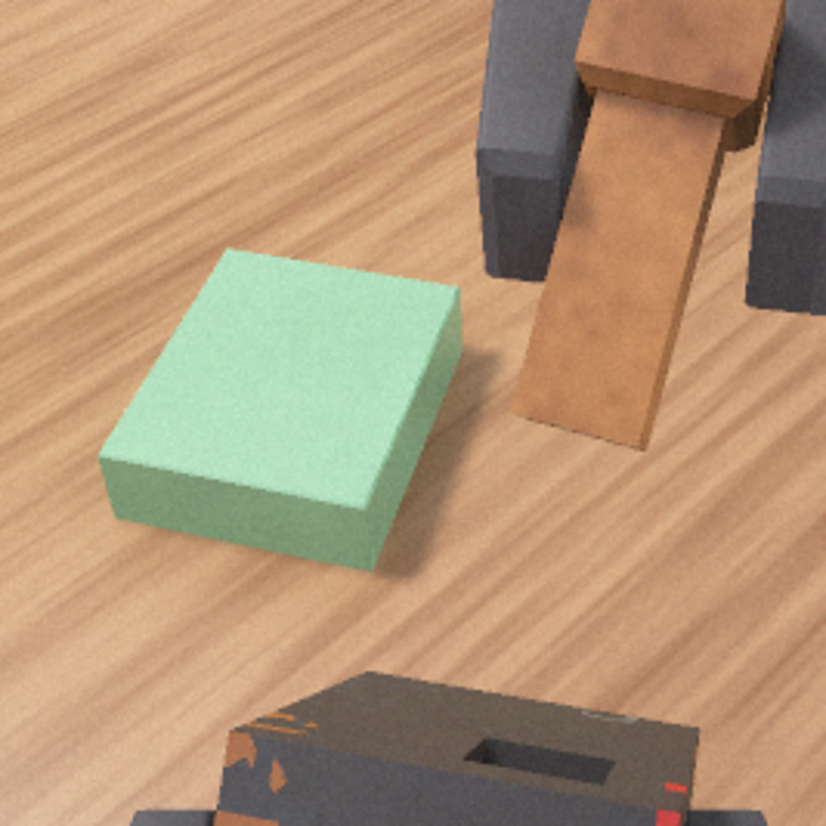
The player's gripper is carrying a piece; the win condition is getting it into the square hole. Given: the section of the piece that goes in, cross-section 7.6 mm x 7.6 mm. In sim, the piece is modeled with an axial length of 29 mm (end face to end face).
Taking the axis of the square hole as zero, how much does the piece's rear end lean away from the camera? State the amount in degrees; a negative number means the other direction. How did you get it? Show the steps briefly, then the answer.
If it were straight, the piece would be seen about 92° from end-on
It's seen about 91° from end-on
Its rear end leans 92 - 91 = 1° toward the camera, so its leading end points away from the camera
Answer: -1

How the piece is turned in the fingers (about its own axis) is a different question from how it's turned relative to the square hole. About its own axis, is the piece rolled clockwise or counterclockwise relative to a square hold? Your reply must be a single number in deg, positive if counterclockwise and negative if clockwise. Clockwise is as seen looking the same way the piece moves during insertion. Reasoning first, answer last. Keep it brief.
Across its leading end, its midline runs from (519, 416) to (642, 450)
Square in the fingers, that would run from (519, 416) to (642, 450)
So it's rolled about 0°
Answer: 0

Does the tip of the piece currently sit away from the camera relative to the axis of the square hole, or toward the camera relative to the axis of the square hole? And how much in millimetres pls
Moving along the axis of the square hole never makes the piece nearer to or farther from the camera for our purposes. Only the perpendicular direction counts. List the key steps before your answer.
Leading end at (580, 433), square hole at (541, 760)
Gap along the axis ≈ 18.7 mm
Pushed straight in, it lands at (537, 755)
Its miss has a component of 4.4 px away from the camera
Scale that way ≈ 3.27 px/mm
Offset = 4.4 / 3.27 = 1.3 mm
Answer: Away, 1.3 mm

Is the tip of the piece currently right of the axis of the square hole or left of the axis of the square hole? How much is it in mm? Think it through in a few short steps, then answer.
Leading end at (580, 433), square hole at (541, 760)
Gap along the axis ≈ 18.7 mm
Pushed straight in, it lands at (537, 755)
Its miss has a component of 4.3 px left
Scale that way ≈ 17.52 px/mm
Offset = 4.3 / 17.52 = 0.2 mm
Answer: Left, 0.2 mm

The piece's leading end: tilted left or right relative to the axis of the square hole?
Left

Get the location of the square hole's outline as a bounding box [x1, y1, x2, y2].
[460, 737, 616, 785]

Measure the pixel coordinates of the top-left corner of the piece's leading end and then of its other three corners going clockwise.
(509, 412), (637, 447), (646, 452), (528, 420)

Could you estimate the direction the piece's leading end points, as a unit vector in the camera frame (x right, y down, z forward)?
[-0.27, 0.96, -0.09]

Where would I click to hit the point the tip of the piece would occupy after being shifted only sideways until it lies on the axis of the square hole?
(584, 433)
